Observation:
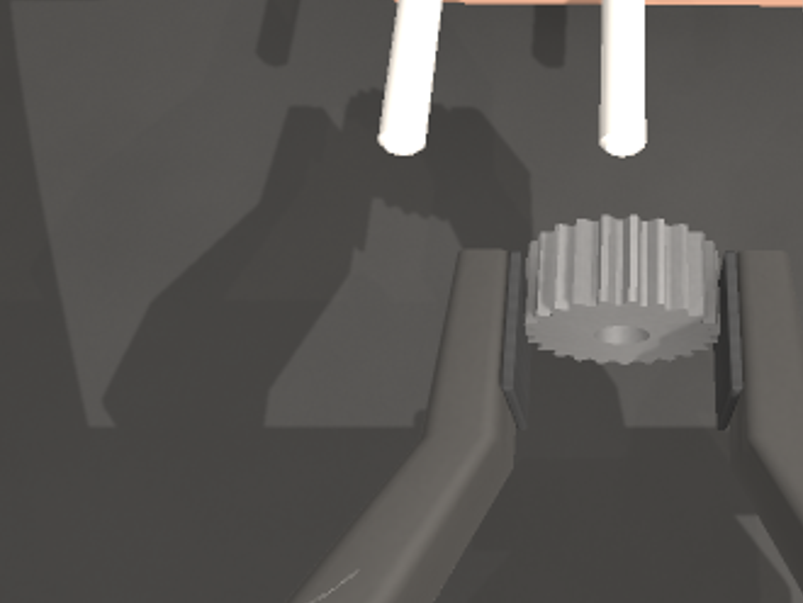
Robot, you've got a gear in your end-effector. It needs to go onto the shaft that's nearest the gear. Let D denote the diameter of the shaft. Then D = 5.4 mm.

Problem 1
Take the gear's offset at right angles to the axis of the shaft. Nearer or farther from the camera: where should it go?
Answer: nearer

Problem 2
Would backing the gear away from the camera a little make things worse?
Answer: Yes
